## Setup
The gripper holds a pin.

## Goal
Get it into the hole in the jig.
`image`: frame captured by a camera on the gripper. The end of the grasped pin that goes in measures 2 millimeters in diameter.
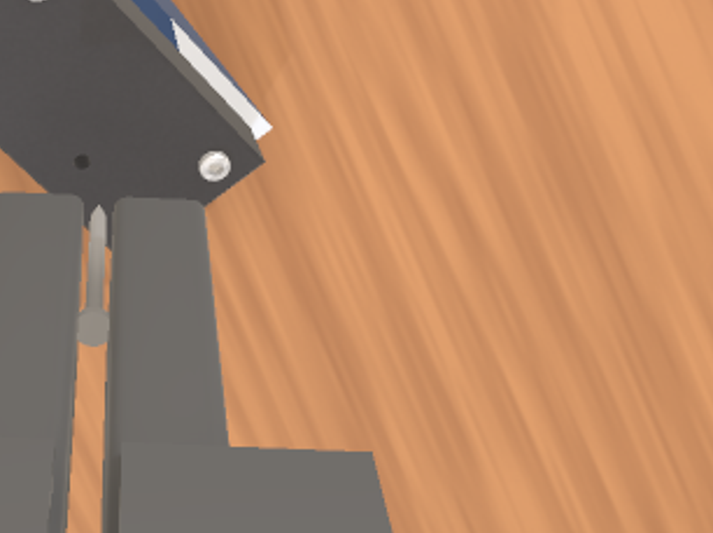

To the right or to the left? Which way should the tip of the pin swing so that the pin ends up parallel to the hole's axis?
left
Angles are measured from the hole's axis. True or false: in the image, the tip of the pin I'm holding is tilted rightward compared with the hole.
True
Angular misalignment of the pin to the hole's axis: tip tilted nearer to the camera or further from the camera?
further
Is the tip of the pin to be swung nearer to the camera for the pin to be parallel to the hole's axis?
yes
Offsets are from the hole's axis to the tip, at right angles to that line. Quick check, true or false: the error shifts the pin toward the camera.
True
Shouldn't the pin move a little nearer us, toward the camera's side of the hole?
No
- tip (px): [99, 206]
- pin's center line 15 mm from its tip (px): [95, 271]
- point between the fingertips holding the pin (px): [95, 278]
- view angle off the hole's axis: 34 degrees
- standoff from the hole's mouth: 15.4 mm
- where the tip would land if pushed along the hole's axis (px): [85, 141]
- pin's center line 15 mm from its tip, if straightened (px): [114, 280]
